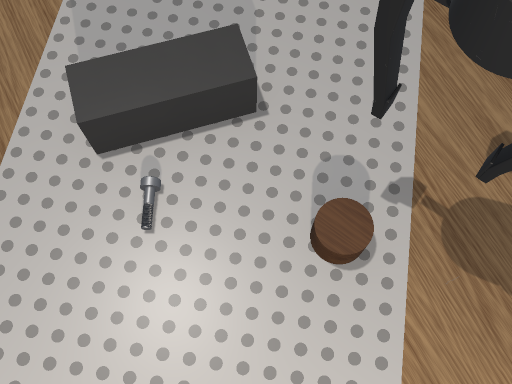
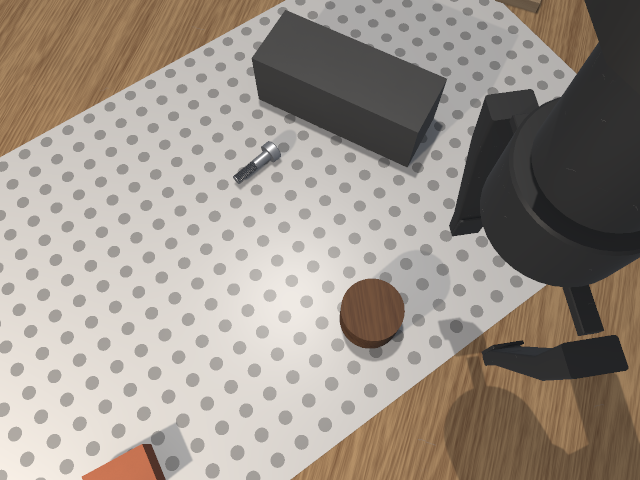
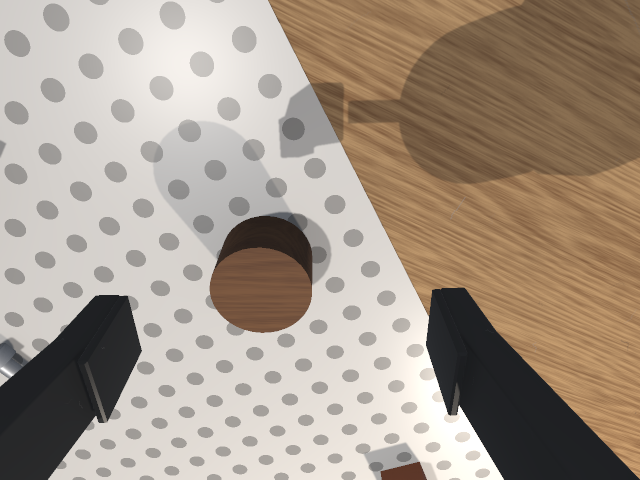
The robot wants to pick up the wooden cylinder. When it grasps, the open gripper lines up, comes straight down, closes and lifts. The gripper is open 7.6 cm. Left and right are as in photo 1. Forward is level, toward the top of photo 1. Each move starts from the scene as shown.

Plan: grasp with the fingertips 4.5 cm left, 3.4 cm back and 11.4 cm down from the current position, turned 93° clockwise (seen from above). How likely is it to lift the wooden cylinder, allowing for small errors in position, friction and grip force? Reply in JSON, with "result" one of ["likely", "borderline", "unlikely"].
{"result": "likely"}

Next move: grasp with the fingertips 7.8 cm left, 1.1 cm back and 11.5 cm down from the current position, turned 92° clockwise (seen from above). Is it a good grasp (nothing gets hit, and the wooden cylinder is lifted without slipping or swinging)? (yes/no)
no

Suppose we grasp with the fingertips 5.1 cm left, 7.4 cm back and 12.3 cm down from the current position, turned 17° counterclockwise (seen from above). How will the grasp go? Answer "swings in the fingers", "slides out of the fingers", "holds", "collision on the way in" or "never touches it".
never touches it

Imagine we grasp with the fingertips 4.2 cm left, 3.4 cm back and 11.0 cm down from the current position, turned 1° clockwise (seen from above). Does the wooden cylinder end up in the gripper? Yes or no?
Yes

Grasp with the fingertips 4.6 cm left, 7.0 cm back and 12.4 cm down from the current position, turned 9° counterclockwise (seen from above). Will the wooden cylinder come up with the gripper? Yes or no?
No

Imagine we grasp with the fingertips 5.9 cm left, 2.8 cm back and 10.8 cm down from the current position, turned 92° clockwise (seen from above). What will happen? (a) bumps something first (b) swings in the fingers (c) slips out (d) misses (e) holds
e
